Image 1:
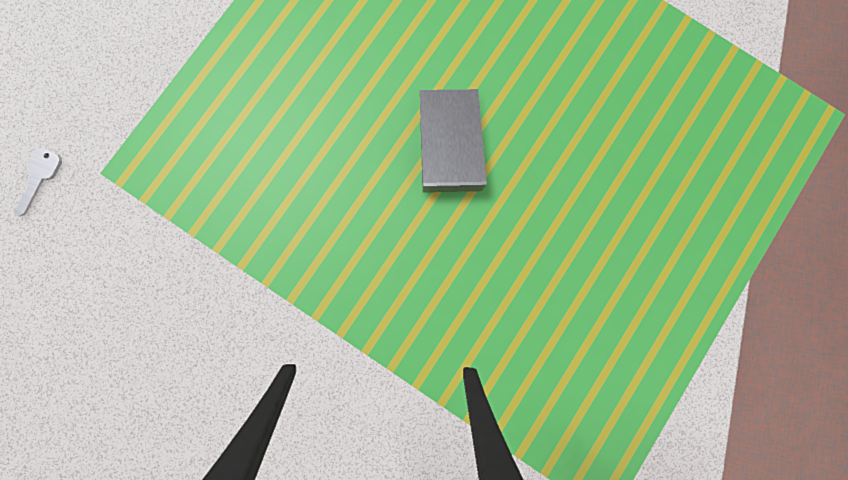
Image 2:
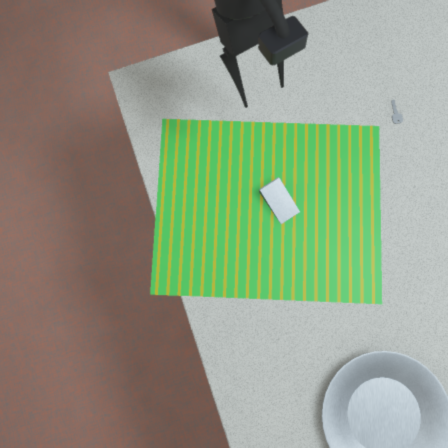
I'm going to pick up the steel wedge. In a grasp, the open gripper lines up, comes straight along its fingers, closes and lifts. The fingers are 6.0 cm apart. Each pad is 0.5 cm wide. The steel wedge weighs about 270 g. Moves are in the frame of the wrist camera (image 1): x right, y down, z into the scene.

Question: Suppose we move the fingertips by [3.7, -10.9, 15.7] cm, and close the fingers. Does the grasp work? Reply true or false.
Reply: true

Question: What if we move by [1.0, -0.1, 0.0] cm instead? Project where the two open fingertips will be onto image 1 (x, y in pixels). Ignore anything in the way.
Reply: [324, 366] and [490, 369]

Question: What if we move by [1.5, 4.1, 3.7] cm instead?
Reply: [353, 441] and [491, 443]

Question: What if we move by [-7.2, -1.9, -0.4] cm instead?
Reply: [89, 318] and [261, 322]

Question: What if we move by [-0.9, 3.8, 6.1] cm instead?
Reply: [311, 413] and [435, 415]

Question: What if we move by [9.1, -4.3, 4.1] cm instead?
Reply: [525, 248] and [658, 251]

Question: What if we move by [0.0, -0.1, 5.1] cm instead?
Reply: [325, 337] and [454, 339]

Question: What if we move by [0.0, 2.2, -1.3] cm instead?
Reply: [286, 445] and [466, 448]

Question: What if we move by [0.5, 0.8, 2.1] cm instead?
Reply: [321, 374] and [470, 377]
